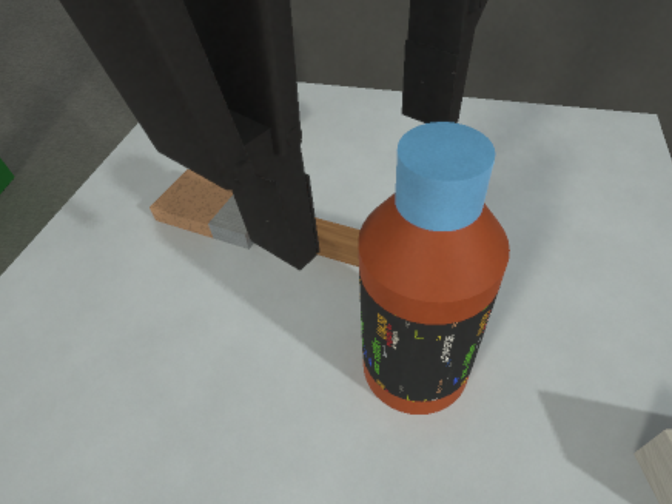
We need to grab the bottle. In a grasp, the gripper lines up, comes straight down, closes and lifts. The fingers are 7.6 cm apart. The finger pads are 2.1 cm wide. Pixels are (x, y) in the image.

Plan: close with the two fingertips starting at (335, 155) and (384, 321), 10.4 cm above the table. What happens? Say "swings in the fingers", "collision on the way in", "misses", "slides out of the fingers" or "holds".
slides out of the fingers
